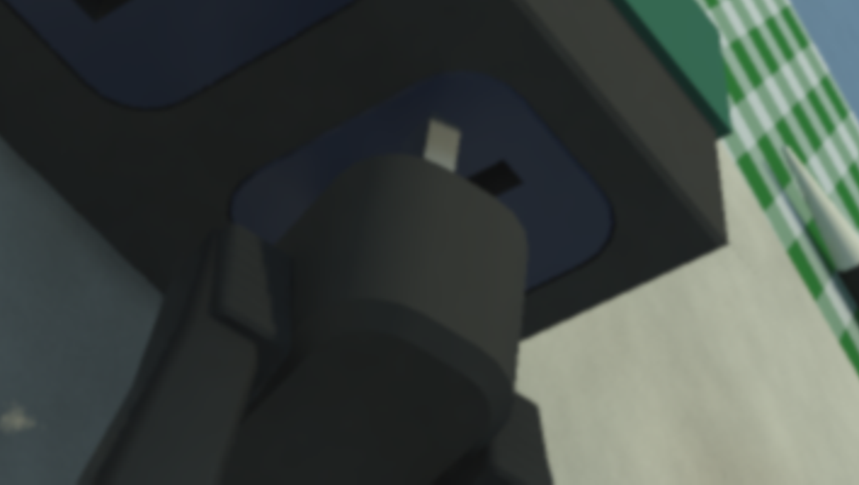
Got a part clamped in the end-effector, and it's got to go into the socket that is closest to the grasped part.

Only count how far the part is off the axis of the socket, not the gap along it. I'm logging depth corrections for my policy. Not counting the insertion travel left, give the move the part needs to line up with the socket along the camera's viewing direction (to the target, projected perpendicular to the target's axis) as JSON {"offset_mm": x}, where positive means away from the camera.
{"offset_mm": 8.0}
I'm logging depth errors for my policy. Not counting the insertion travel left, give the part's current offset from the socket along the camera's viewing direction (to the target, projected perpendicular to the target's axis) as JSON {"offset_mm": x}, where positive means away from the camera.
{"offset_mm": -8.0}
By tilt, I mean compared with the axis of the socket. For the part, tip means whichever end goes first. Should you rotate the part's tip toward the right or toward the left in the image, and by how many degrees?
Toward the left, 3°
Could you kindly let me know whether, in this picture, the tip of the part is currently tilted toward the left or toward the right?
The tip is tilted toward the right.
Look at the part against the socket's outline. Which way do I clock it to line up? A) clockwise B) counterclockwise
A
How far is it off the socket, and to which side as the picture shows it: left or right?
5.3 mm to the left
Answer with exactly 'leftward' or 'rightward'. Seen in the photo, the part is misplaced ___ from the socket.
leftward
